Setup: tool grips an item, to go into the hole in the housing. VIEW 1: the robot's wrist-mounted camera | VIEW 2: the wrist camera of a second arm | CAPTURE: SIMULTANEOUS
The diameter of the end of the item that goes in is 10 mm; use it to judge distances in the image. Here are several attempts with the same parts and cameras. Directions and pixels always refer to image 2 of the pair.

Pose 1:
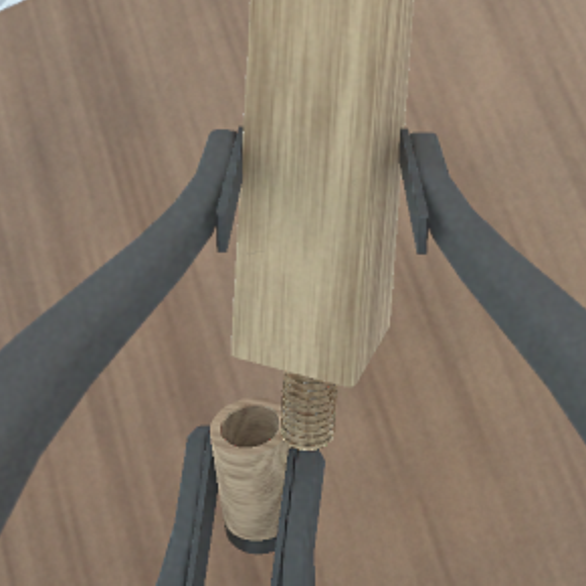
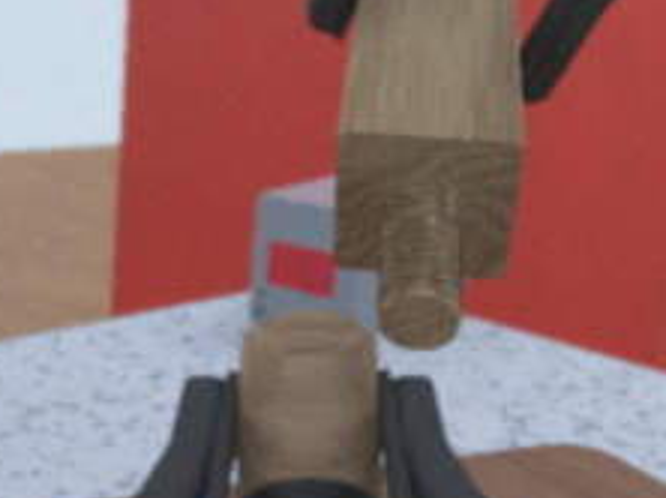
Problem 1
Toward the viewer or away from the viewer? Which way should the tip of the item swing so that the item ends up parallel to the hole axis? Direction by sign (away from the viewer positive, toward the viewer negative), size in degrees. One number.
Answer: 8

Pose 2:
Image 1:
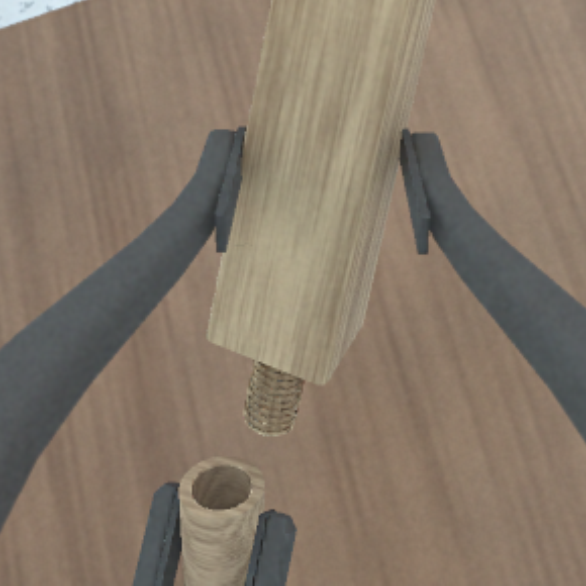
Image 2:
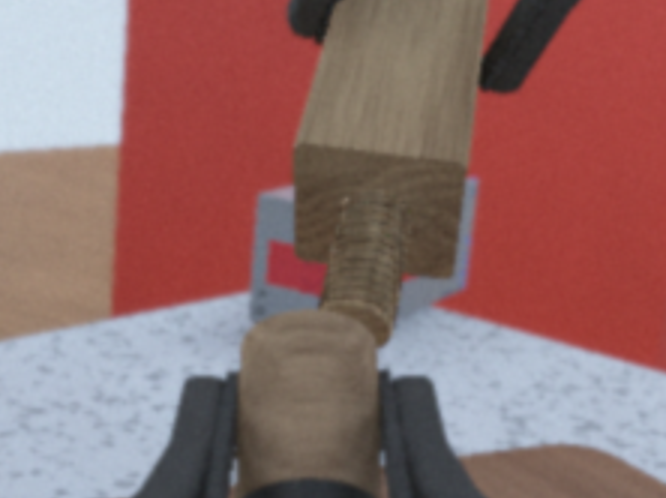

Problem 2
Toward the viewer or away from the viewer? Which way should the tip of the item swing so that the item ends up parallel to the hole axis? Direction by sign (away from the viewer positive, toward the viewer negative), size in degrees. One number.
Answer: 2
